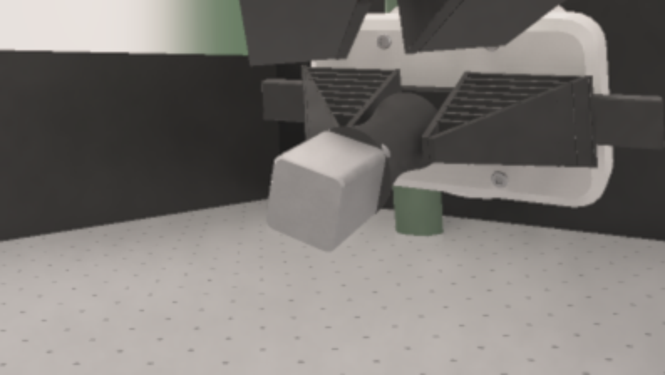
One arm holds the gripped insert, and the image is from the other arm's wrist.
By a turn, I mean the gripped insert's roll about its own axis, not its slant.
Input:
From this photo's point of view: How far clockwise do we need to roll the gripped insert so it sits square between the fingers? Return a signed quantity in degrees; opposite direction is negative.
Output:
-13.5

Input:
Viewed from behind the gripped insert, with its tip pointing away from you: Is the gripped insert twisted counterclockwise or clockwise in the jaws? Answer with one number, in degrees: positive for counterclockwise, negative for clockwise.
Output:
+13.5

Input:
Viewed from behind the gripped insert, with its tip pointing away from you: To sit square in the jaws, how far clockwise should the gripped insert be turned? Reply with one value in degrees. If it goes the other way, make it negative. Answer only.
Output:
+13.5
